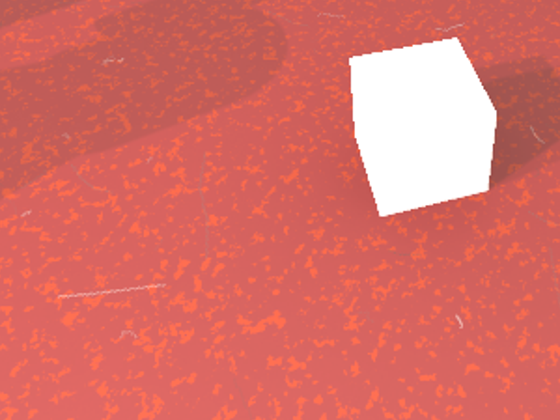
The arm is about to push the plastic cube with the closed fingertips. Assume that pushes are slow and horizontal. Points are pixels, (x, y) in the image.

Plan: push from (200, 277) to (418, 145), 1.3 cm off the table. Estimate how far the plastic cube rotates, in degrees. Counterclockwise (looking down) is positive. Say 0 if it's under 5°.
32
